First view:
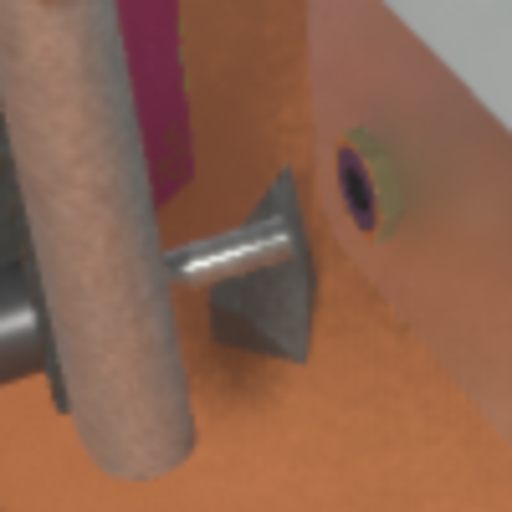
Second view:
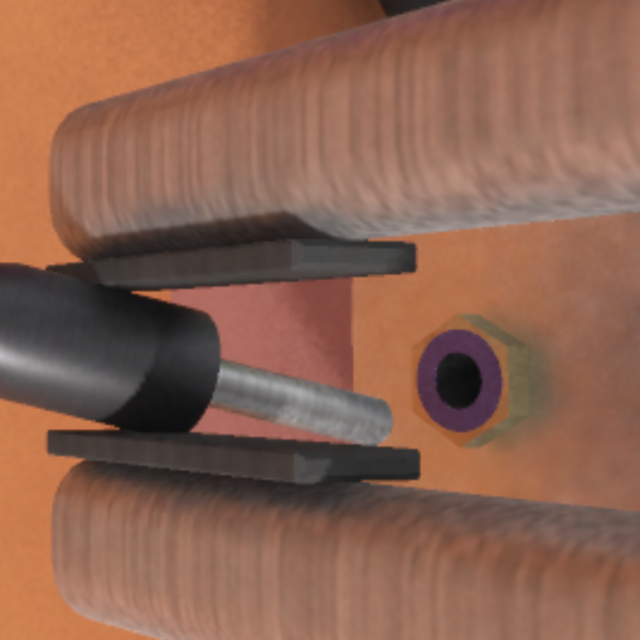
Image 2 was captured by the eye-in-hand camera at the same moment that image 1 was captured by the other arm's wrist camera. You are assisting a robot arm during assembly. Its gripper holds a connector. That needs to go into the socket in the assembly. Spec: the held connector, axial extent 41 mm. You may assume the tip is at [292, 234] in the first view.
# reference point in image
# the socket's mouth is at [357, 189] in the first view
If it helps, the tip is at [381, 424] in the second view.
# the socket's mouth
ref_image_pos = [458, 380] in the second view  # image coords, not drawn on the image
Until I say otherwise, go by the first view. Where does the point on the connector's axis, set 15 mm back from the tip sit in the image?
[137, 283]

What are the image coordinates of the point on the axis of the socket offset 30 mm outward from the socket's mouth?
[61, 283]

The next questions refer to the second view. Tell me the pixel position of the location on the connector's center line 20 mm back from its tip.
[159, 368]

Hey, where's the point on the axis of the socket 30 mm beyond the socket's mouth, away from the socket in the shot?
[162, 381]

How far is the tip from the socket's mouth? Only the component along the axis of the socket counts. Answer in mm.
8.3 mm

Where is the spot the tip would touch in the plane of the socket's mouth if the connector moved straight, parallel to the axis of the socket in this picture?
[458, 423]

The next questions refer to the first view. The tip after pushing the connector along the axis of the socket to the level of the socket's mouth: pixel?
[373, 208]

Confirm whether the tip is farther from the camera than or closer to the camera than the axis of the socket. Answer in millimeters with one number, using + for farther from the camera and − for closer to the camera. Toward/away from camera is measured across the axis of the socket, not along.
-2.7

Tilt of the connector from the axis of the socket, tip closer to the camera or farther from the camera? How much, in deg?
16 degrees closer

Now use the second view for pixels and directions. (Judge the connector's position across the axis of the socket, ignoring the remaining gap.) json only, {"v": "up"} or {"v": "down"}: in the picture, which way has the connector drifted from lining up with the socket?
{"v": "down"}
